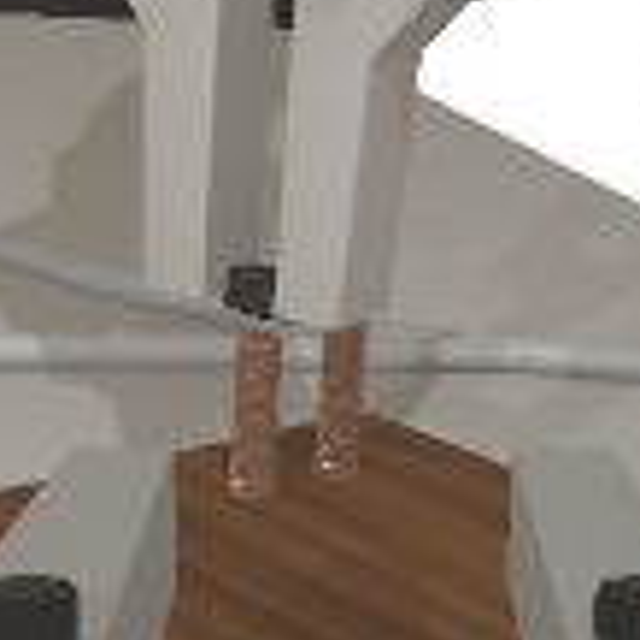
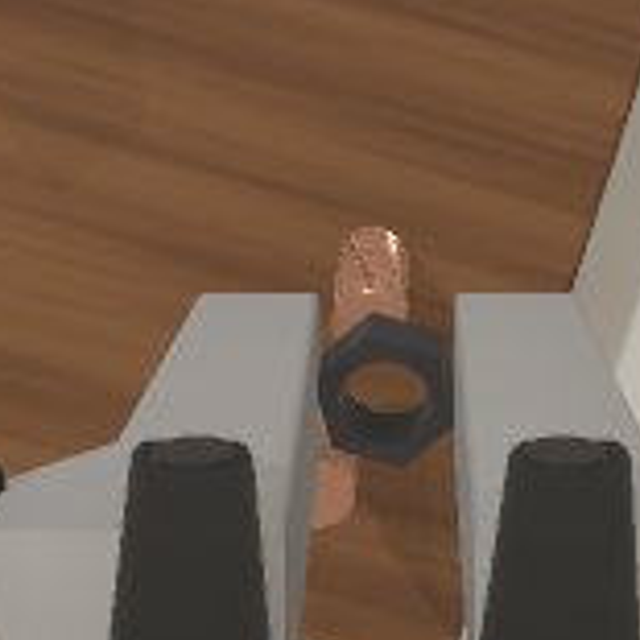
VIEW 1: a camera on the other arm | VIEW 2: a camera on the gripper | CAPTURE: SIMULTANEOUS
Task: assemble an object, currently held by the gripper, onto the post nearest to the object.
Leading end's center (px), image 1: [265, 312]
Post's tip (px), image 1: [260, 337]
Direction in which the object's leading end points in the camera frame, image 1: [-0.19, 0.97, 0.18]
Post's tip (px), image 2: [369, 325]
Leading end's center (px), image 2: [389, 373]
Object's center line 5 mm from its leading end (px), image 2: [384, 403]
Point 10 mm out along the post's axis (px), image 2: [367, 365]
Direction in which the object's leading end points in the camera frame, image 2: [0.06, -0.34, 0.94]
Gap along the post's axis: 2.3 mm
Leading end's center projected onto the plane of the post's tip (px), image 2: [389, 364]
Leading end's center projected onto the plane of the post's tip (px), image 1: [264, 330]
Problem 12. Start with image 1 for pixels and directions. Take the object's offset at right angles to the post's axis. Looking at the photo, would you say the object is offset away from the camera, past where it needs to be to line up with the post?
Yes
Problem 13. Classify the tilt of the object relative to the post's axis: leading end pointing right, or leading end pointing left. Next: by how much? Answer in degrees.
7° left
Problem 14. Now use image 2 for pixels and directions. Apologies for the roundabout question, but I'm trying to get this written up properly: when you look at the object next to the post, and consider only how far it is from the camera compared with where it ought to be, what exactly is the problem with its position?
It's too far from the camera
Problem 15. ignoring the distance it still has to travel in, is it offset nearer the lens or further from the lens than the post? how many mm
further from the lens, 3.1 mm
